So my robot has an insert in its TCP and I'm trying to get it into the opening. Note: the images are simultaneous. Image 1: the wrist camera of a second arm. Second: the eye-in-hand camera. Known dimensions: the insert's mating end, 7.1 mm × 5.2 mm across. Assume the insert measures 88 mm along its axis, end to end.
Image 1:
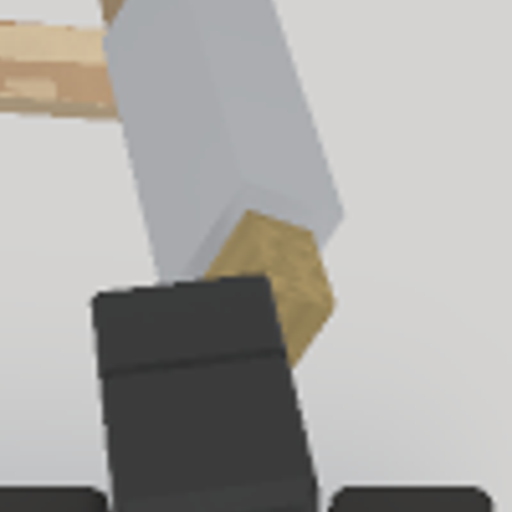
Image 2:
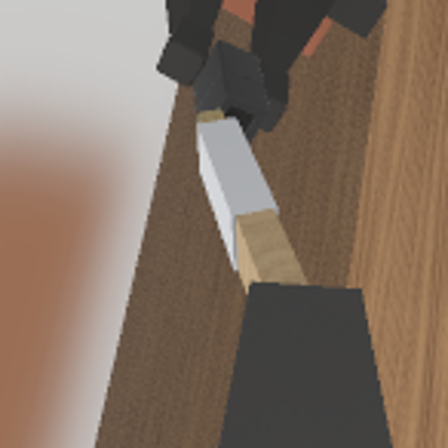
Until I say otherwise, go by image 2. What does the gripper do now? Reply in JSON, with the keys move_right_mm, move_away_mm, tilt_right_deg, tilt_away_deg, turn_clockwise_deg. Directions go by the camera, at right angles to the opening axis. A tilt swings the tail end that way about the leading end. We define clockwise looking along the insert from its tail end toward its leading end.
{"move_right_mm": 5.2, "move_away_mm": 3.3, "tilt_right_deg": -8, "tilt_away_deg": 6, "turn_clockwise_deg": 32}

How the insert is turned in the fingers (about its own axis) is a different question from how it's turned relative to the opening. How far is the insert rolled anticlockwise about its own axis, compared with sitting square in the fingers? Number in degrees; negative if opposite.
6

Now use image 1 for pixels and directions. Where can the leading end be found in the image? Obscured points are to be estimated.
(277, 336)

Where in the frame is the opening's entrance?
(187, 366)

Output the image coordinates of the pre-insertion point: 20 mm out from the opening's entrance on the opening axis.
(162, 216)

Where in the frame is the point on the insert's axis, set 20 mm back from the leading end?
(225, 157)

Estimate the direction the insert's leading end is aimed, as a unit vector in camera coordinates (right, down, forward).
[0.28, 0.58, -0.76]

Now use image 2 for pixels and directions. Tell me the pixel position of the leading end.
(209, 125)

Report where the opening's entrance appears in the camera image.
(234, 125)

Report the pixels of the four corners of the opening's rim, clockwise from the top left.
(231, 106), (255, 116), (237, 144), (212, 134)

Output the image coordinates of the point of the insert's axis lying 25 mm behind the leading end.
(236, 189)

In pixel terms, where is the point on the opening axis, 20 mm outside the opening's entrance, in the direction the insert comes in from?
(243, 186)

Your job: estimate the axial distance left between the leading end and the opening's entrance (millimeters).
2.8

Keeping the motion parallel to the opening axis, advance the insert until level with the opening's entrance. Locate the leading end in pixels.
(209, 117)

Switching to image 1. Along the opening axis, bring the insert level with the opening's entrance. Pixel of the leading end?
(282, 359)

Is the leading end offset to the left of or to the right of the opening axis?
Right

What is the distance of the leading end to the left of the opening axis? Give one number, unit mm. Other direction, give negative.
-6.1

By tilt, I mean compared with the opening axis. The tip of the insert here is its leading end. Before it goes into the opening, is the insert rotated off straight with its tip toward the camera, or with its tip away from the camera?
It's rotated with its tip away from the camera.

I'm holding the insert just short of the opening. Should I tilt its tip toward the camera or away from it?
Toward the camera.

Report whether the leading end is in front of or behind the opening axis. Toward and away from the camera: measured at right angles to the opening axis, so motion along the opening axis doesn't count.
Behind
